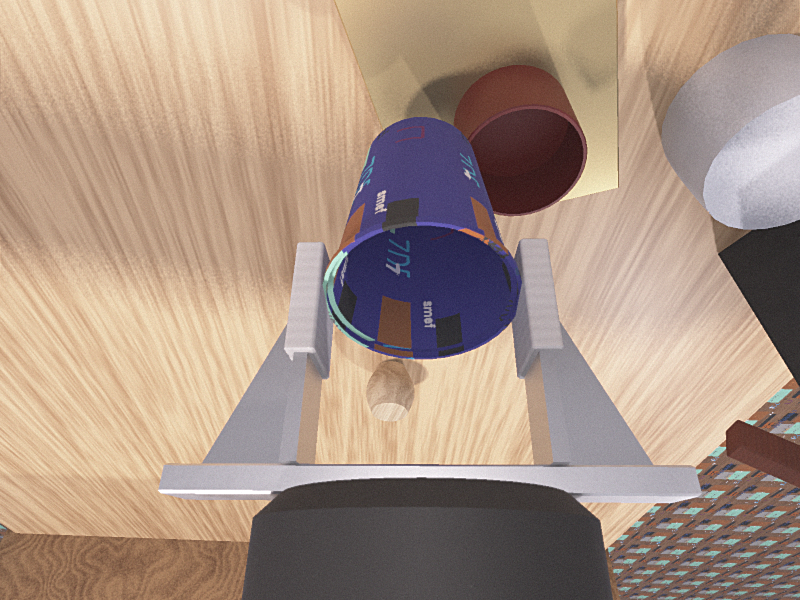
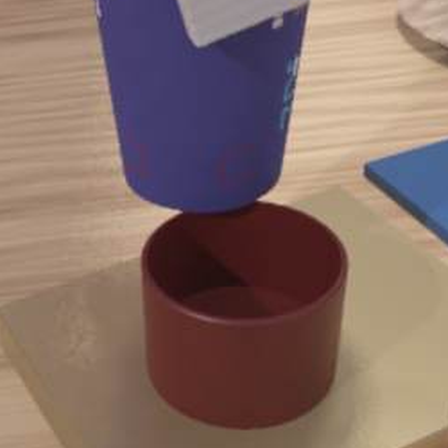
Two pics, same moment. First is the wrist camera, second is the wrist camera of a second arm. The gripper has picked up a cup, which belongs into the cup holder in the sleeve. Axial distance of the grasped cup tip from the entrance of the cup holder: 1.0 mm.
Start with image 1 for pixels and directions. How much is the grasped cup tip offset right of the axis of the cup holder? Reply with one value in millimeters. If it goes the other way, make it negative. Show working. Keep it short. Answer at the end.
Tip at (420, 168), cup holder at (521, 166)
Gap along the axis ≈ 1.0 mm
Pushed straight in, it lands at (420, 167)
Its miss has a component of 100.7 px left
Scale that way ≈ 3.01 px/mm
Offset = 100.7 / 3.01 = 33.5 mm
Answer: -33.5
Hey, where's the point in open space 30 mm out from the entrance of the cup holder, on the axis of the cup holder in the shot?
(536, 221)
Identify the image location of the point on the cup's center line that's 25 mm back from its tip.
(420, 214)
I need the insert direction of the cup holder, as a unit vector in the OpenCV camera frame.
[0.02, -0.73, 0.68]
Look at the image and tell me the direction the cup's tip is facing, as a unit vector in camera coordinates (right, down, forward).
[0.02, -0.73, 0.68]
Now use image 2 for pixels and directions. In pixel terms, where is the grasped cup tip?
(202, 168)
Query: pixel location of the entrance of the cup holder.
(242, 255)
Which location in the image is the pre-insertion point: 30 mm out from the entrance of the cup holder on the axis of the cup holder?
(246, 128)
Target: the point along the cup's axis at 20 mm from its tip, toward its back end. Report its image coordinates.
(201, 91)
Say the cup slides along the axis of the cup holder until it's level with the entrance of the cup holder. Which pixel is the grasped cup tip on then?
(202, 171)
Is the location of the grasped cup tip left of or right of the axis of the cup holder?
Left
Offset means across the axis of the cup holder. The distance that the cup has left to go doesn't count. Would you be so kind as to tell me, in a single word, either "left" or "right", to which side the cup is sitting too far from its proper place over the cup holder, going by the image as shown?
left
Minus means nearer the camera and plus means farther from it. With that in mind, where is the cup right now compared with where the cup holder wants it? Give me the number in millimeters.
+32.8 mm
